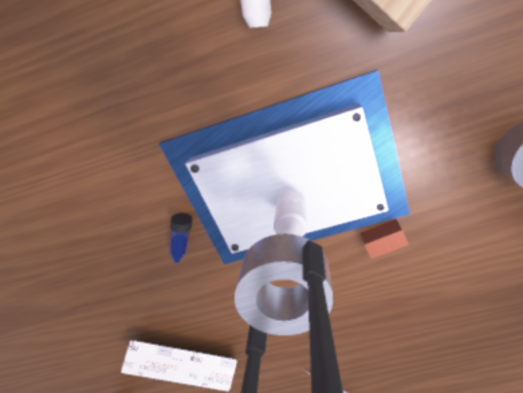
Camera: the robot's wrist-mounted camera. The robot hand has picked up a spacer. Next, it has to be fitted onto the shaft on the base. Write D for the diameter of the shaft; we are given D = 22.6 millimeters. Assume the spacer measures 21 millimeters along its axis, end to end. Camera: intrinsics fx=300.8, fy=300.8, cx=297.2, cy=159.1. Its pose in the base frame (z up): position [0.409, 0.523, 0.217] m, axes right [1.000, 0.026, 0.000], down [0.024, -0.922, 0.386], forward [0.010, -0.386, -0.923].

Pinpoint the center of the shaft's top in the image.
(290, 228)

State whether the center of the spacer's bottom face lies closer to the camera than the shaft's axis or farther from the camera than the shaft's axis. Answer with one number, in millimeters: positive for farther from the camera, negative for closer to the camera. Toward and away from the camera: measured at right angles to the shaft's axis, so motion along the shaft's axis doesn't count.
0

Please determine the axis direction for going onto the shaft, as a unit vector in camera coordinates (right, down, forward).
[0.00, -0.39, 0.92]

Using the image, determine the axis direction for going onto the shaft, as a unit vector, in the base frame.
[0.00, 0.00, -1.00]

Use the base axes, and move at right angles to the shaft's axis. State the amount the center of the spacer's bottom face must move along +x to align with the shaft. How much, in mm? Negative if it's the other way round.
+2

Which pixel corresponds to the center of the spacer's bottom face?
(285, 269)

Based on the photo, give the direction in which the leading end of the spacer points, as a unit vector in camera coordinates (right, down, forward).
[0.00, -0.38, 0.92]

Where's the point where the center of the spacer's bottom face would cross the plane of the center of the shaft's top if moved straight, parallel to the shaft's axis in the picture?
(287, 228)

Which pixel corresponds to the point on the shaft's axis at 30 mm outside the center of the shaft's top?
(289, 259)

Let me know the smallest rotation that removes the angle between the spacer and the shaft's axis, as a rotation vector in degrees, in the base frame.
[0, 0, 0]

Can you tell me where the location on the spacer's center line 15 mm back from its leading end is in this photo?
(284, 290)

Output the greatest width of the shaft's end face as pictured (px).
28

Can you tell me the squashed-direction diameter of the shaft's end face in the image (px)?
23

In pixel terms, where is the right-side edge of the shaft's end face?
(304, 229)
